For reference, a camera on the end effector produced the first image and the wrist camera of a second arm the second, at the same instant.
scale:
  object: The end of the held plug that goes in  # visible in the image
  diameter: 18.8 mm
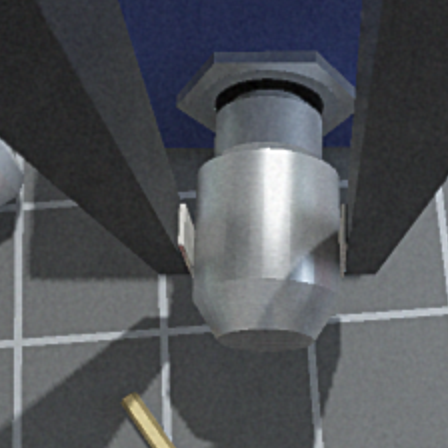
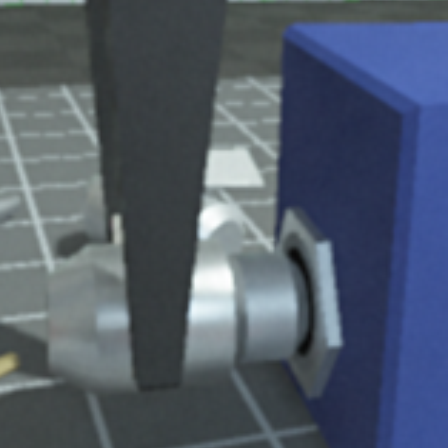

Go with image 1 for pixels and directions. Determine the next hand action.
It's lined up and straight, so guide it straight in.
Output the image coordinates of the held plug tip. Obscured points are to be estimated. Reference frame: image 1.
(269, 108)
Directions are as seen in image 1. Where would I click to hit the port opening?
(269, 106)
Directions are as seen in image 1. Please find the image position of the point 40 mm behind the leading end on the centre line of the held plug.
(266, 324)
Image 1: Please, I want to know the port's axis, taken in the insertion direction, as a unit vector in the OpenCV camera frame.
[-0.01, -0.97, 0.26]
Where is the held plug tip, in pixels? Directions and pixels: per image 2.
(296, 302)
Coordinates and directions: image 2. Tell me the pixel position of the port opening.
(298, 300)
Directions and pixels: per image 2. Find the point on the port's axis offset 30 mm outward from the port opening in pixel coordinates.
(127, 316)
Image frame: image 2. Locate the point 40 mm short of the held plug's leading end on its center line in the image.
(65, 322)
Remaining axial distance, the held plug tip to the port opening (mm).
0.2 mm
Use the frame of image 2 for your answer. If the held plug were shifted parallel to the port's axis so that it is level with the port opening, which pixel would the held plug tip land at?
(297, 302)
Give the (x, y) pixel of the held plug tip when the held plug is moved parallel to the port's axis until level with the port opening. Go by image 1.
(269, 107)
